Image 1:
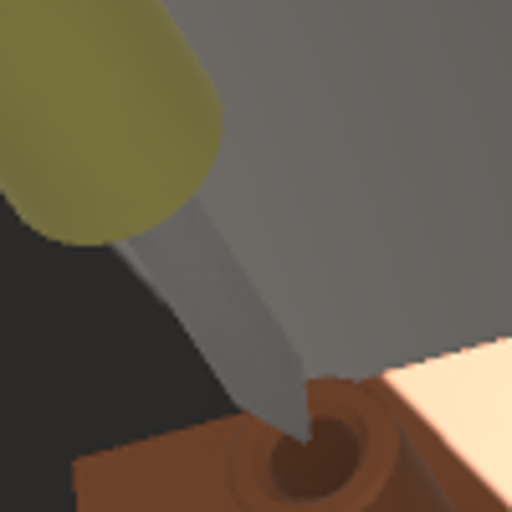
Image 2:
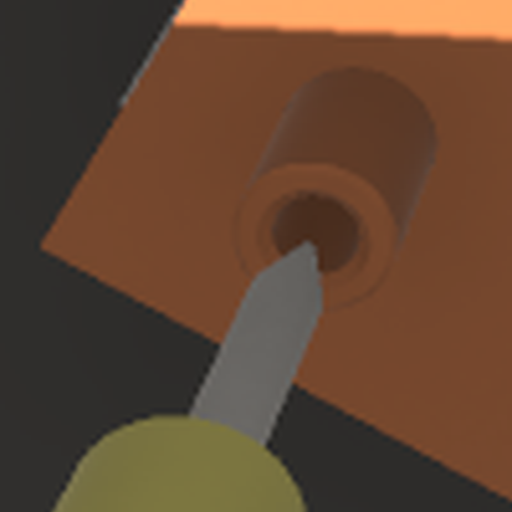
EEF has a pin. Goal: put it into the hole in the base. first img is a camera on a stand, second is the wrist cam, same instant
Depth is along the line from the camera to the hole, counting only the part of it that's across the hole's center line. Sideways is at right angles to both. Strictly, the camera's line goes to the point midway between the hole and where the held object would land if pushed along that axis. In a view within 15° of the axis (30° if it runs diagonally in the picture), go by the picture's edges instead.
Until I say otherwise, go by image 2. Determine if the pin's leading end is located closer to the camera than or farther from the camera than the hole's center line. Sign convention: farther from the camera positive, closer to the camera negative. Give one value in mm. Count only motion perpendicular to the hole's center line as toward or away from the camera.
0
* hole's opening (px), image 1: [309, 451]
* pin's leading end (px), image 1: [305, 437]
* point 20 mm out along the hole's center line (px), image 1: [166, 233]
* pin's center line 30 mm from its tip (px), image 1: [84, 101]
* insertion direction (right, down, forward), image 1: [0.34, 0.48, 0.81]
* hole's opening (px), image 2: [313, 240]
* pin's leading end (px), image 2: [308, 246]
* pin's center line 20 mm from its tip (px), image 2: [219, 446]
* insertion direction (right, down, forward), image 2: [0.00, -0.36, 0.93]
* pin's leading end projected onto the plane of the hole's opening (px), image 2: [313, 237]
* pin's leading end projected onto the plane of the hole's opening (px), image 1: [312, 448]

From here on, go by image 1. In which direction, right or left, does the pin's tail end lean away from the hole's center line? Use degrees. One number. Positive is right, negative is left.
0
